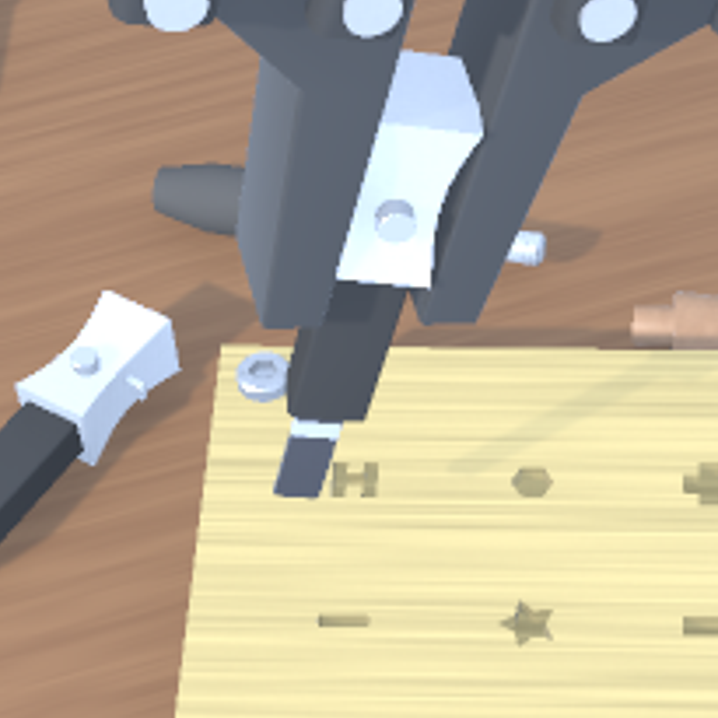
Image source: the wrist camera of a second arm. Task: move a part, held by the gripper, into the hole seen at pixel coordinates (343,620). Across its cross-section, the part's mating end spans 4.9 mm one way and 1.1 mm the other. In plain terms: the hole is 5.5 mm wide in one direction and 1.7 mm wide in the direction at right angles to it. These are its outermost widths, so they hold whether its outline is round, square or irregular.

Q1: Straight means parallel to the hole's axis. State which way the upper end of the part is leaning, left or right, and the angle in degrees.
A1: Right, 16 degrees
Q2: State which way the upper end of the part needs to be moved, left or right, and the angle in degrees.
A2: Left, 16 degrees
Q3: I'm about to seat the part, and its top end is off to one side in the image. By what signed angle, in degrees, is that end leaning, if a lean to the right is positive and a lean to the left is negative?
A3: 16°
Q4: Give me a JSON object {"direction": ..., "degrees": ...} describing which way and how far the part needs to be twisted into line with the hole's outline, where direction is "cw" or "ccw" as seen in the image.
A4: {"direction": "cw", "degrees": 9}
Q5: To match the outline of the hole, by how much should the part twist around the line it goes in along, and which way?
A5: Clockwise, 9°.
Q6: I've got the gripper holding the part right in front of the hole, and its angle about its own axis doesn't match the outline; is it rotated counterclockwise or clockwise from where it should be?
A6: It's rotated 9° counterclockwise from where it should be.
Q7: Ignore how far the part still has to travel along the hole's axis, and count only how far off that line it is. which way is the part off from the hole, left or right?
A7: left
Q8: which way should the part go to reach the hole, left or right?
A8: right
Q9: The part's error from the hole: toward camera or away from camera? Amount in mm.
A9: Away from camera, 7.7 mm.
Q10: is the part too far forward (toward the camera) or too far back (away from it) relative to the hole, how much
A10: too far back, 7.7 mm
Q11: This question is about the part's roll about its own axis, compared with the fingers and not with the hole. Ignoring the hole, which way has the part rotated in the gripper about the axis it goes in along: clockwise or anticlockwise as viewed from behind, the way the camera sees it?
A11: clockwise
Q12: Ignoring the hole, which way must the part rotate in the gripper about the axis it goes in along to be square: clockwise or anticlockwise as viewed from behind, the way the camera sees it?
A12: anticlockwise
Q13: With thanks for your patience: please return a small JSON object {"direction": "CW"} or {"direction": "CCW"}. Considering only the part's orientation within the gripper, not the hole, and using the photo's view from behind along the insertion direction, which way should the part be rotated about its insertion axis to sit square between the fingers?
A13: {"direction": "CCW"}
